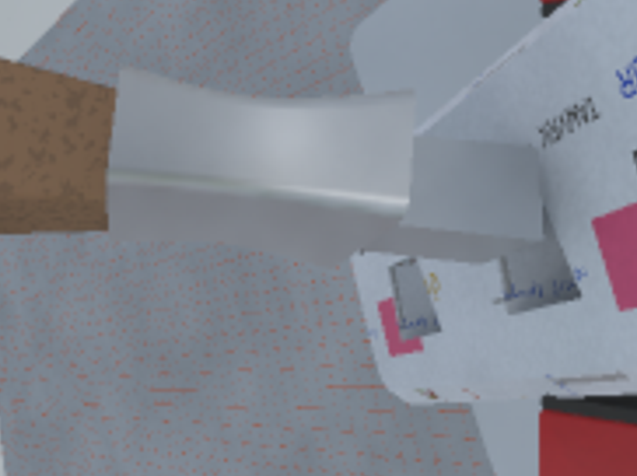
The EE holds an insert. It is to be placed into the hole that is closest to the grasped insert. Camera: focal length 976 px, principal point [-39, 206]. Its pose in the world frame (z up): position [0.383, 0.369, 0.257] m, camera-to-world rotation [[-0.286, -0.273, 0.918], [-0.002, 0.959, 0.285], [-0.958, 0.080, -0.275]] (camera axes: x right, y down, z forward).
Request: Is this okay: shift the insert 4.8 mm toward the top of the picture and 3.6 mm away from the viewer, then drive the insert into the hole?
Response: No. That move goes the wrong way. Tilt the insert's tail end 17° toward the bottom of the picture and 5° toward the viewer, pivoting on its tip. Shift the insert 4.8 mm toward the bottom of the picture and 3.6 mm away from the viewer. Then guide it straight in.
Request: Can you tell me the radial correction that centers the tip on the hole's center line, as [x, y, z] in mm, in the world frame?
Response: [1.0, 5.7, -1.5]
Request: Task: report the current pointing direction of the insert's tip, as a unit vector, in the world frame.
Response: [-0.48, 0.06, -0.88]
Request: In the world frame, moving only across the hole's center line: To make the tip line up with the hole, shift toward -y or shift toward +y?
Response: +y
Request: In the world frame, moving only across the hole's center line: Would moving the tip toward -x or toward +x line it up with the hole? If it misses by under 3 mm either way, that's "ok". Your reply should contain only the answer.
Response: ok
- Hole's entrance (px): [527, 256]
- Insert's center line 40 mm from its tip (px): [94, 162]
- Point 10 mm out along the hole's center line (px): [423, 273]
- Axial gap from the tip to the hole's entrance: 1.7 mm
